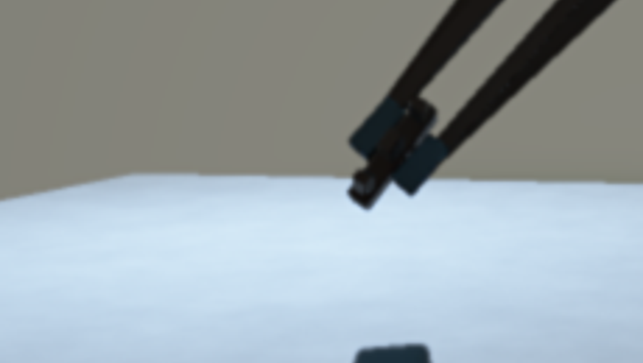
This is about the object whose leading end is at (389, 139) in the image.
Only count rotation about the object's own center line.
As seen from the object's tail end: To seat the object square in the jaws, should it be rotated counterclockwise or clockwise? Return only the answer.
counterclockwise
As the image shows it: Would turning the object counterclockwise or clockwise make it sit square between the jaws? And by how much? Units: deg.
clockwise, 4°
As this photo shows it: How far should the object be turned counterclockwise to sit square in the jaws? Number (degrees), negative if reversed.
-4
